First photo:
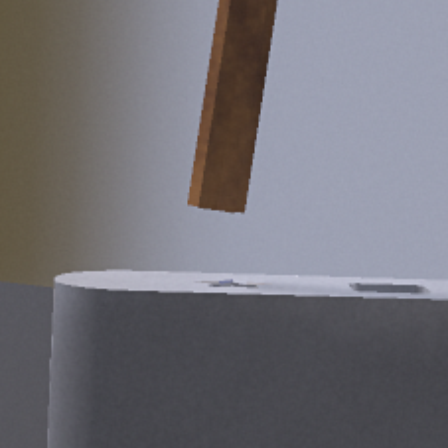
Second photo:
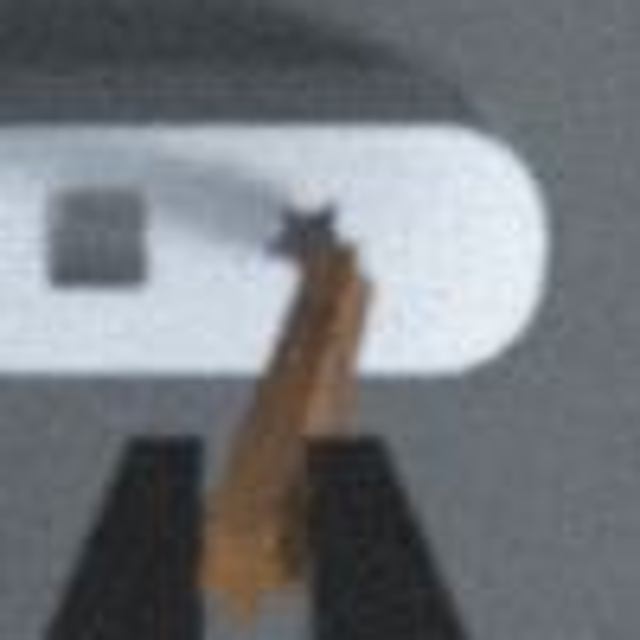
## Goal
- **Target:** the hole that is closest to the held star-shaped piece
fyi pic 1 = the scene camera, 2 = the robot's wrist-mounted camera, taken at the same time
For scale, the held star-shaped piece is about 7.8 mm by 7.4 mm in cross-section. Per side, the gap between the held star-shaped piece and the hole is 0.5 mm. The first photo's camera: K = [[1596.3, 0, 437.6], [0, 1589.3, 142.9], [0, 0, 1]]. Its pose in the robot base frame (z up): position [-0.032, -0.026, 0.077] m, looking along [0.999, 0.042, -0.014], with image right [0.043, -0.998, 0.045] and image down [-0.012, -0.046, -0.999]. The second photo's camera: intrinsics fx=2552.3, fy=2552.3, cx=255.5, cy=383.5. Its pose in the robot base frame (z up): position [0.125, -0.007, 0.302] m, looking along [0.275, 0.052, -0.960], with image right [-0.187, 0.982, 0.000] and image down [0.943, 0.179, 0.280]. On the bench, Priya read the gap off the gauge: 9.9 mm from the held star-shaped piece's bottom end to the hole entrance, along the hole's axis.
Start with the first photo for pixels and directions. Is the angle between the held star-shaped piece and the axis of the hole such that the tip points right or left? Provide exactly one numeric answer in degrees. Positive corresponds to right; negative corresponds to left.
-6.2
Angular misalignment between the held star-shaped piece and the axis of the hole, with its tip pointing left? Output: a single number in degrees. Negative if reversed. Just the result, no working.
6.2
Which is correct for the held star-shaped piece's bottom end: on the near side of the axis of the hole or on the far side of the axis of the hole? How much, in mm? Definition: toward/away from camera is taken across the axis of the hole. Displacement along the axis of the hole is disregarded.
far side, 0.5 mm
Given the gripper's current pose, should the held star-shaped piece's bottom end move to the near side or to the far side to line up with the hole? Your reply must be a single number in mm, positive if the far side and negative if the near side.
-0.5
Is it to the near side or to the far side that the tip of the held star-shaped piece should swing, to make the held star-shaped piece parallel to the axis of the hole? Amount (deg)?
far side, 0.5°
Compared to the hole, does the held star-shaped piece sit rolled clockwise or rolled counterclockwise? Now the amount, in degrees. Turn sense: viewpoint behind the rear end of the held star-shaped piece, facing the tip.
0.0°
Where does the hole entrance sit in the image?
(233, 283)
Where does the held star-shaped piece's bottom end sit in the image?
(216, 209)
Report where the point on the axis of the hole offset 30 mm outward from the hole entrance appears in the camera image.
(242, 61)
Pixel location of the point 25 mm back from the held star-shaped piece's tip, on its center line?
(244, 26)
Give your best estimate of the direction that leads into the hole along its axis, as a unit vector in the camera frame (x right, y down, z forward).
[-0.05, 1.00, 0.01]
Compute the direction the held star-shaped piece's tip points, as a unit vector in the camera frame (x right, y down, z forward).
[-0.15, 0.99, -0.01]
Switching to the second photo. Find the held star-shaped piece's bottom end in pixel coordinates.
(338, 270)
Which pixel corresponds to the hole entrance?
(308, 241)
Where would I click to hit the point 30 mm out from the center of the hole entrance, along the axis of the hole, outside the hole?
(314, 318)
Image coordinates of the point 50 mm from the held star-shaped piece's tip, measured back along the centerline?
(287, 427)
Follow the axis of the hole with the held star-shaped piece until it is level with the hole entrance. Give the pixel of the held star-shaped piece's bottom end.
(334, 246)
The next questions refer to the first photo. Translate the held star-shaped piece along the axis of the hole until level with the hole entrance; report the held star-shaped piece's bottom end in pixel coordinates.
(212, 282)
